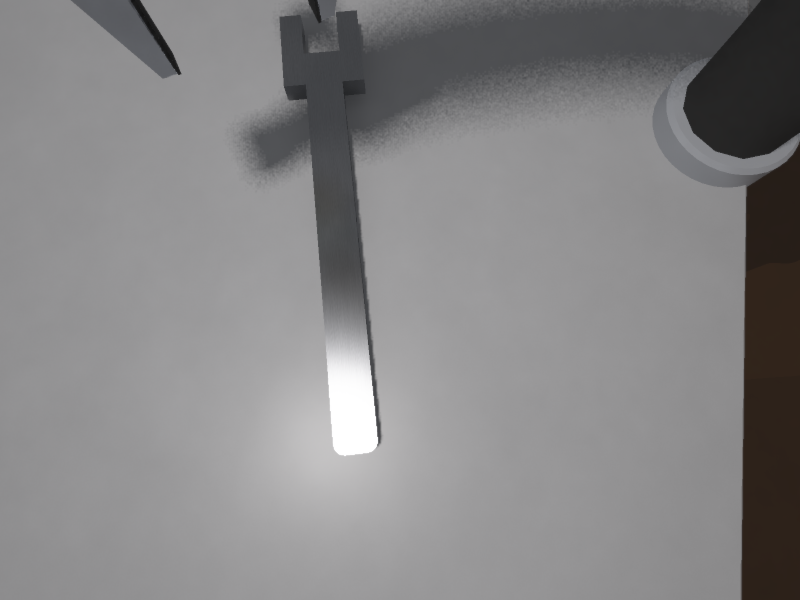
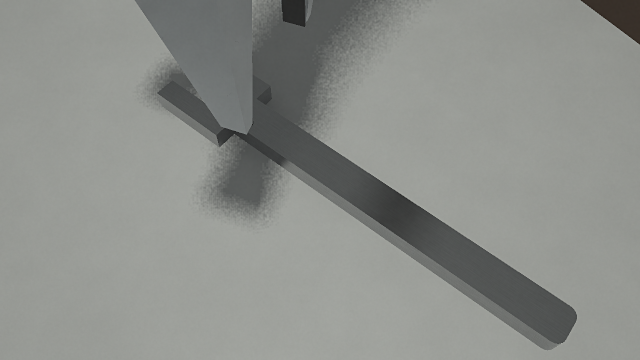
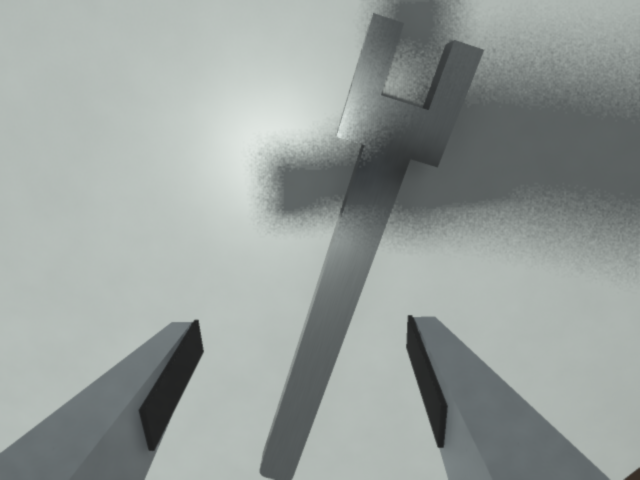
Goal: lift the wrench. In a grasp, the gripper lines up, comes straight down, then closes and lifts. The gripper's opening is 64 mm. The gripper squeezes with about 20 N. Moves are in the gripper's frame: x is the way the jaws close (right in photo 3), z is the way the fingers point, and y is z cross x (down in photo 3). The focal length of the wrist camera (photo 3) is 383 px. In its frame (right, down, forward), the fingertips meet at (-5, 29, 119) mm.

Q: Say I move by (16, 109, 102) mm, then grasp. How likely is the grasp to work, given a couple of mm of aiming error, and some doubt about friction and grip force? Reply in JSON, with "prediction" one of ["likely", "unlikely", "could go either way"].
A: {"prediction": "unlikely"}

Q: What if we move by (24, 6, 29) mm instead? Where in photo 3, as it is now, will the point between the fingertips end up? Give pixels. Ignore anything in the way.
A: (371, 303)

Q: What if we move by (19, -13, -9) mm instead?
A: (366, 310)

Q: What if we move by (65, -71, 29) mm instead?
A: (501, 83)

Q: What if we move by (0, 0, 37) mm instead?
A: (309, 280)

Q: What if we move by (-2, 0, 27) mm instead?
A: (303, 293)

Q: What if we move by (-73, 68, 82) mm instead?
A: (192, 357)

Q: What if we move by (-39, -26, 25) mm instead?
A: (194, 233)
